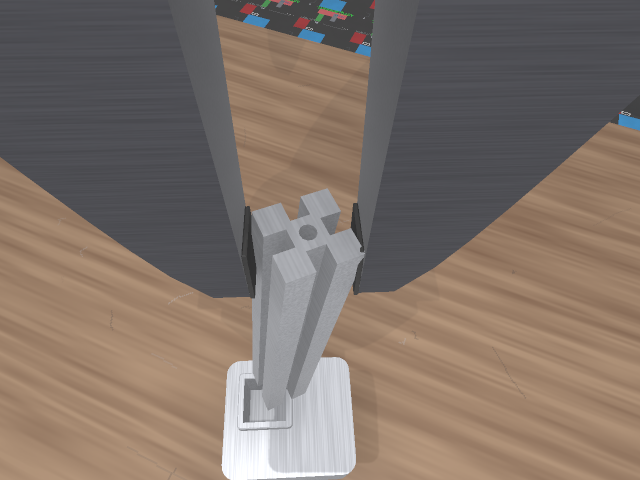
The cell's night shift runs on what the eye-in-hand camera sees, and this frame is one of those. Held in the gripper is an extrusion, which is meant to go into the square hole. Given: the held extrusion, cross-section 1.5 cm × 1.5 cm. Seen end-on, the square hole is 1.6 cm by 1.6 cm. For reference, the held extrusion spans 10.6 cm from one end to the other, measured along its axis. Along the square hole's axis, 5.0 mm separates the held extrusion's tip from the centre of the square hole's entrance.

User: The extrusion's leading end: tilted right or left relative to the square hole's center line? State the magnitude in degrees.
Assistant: left, 6 degrees
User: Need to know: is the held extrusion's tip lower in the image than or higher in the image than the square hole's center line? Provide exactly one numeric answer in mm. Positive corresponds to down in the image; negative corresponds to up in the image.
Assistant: -5
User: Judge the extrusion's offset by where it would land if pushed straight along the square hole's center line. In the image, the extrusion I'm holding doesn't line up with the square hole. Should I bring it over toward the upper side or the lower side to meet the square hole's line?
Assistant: lower
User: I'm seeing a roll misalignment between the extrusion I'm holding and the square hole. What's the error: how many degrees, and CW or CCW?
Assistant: 23° CCW
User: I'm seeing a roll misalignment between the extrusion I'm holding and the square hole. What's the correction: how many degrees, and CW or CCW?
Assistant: 23° CW
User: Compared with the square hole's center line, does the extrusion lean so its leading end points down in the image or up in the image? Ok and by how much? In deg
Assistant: down, 1 degree
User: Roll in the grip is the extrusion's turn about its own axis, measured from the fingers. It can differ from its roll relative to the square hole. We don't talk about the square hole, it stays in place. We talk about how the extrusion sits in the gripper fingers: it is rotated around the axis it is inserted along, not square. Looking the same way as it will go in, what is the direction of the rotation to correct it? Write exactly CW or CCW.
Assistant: CW
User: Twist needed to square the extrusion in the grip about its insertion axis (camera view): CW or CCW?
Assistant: CW
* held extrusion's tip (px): (278, 382)
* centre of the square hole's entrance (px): (264, 399)
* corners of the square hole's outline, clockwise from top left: (244, 378), (285, 376), (286, 420), (242, 422)
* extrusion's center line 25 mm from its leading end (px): (282, 364)
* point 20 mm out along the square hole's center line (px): (259, 387)
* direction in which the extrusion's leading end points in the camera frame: [-0.13, 0.52, 0.85]
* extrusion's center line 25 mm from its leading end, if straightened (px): (274, 364)
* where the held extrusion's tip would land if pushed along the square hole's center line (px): (279, 385)
